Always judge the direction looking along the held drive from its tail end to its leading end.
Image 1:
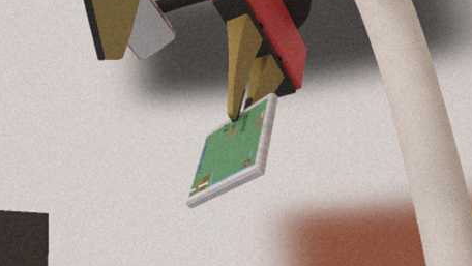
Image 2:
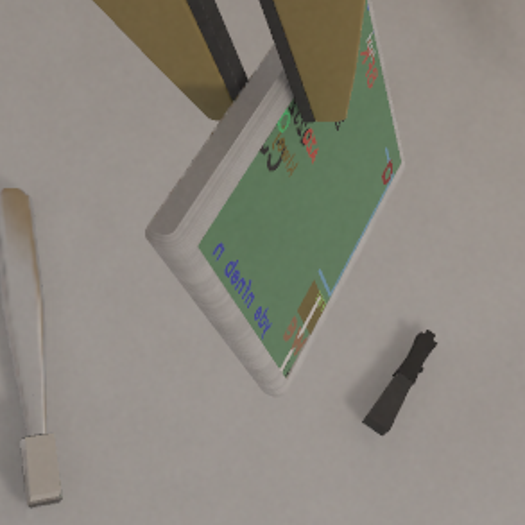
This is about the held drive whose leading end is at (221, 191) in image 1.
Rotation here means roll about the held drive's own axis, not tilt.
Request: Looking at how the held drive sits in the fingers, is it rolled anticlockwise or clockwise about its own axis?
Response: Clockwise
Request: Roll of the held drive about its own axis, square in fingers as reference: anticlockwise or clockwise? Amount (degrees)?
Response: Clockwise, 18.9 degrees
